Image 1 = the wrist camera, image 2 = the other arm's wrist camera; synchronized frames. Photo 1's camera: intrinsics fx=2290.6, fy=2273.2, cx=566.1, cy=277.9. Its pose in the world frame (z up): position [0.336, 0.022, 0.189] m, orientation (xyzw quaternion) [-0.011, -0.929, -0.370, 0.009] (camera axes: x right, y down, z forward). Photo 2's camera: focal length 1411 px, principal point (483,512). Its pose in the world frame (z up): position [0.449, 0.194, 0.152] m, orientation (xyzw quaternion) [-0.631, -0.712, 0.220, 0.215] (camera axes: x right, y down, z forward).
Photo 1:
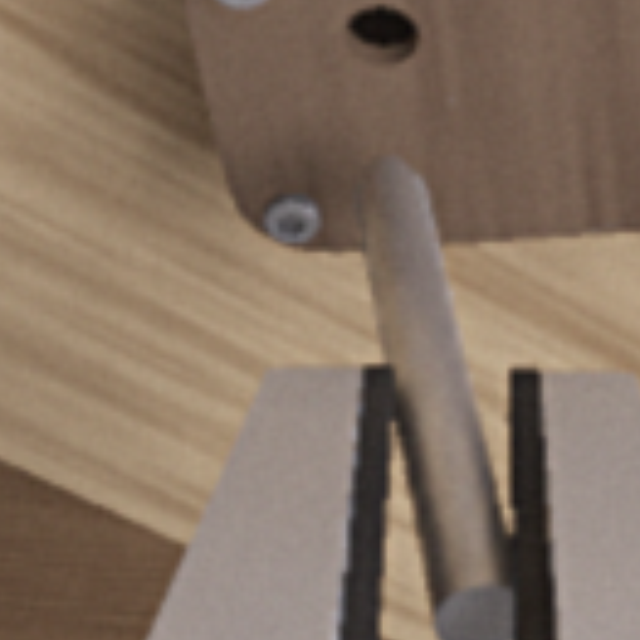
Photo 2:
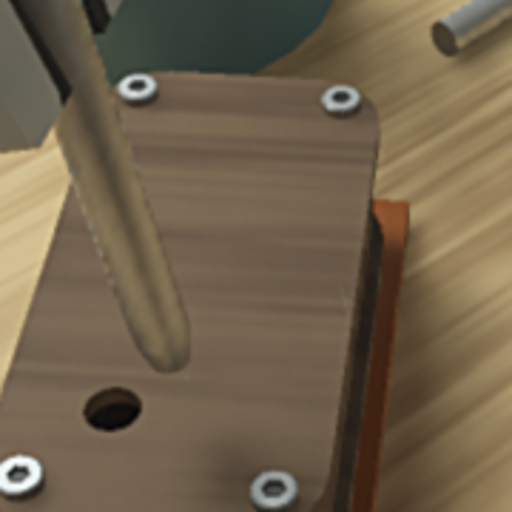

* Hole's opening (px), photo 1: (381,36)
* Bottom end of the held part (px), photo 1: (385,175)
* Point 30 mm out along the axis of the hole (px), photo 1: (368,268)
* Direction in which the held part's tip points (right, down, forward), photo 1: [-0.17, -0.54, 0.82]
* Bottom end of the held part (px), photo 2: (171,361)
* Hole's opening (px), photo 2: (112,409)
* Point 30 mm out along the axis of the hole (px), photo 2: (55,209)
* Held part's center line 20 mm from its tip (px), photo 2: (114,202)
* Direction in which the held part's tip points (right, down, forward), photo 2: [0.13, 0.71, 0.69]
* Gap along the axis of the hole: 9 mm
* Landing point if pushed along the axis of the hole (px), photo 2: (184,416)
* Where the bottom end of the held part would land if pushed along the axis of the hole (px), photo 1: (388,108)
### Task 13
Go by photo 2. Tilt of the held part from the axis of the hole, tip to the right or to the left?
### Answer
Right
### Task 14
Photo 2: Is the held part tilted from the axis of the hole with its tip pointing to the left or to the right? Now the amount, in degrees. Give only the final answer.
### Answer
5 degrees right
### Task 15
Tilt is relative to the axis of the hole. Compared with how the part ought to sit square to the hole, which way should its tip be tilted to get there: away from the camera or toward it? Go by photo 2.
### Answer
Away from the camera
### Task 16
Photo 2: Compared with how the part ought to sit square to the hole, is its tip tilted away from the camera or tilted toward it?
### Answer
Toward it
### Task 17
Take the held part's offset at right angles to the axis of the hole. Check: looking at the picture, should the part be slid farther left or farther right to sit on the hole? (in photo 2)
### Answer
Farther left
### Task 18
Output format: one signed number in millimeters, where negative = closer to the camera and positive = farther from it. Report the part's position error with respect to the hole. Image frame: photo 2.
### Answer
-3
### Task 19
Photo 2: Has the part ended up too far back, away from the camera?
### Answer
No
